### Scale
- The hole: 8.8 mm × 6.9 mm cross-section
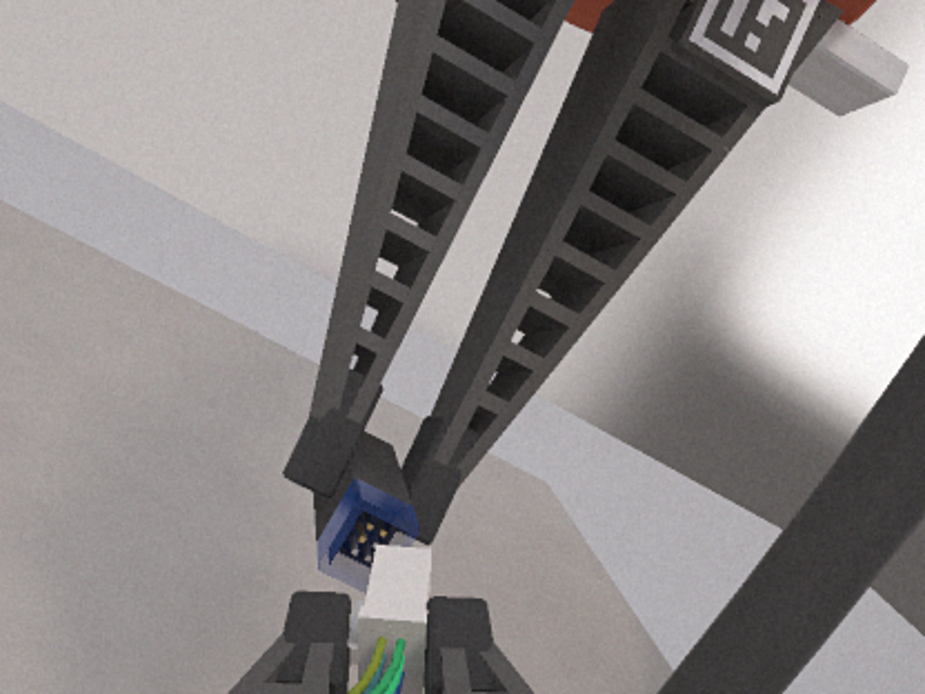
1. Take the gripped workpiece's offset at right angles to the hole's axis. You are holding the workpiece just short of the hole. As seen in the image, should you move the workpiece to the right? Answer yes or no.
No
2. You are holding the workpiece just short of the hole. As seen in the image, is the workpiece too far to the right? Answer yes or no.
Yes
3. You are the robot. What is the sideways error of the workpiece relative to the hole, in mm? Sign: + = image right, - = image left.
+3.5 mm
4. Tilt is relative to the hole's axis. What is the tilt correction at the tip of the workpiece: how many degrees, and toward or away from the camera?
4° away from the camera
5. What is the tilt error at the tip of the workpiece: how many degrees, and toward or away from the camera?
4° toward the camera
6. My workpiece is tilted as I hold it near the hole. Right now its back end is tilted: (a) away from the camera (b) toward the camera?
a
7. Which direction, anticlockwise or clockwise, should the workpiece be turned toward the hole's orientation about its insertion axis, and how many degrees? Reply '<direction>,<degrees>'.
clockwise,28
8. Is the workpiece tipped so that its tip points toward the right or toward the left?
Its tip points toward the right.
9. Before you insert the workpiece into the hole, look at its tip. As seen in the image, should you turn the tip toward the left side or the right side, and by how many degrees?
The left side, 12 degrees
